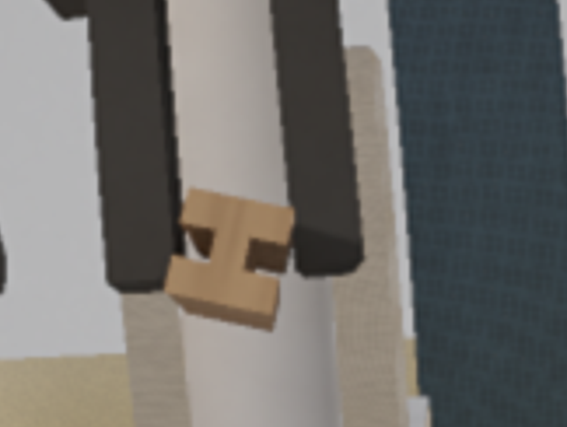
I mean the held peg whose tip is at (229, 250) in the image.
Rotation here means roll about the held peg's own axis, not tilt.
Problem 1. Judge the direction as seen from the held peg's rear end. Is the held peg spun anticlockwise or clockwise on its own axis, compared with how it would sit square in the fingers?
Anticlockwise
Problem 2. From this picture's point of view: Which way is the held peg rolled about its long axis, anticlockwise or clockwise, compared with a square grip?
Clockwise
